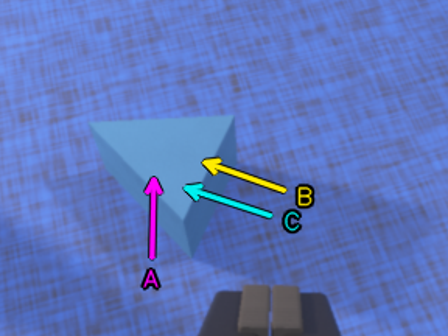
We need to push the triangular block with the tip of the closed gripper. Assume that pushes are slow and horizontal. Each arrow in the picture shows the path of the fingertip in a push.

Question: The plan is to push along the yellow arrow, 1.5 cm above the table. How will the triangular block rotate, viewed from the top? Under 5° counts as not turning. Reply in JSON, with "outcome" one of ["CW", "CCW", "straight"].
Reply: {"outcome": "CCW"}
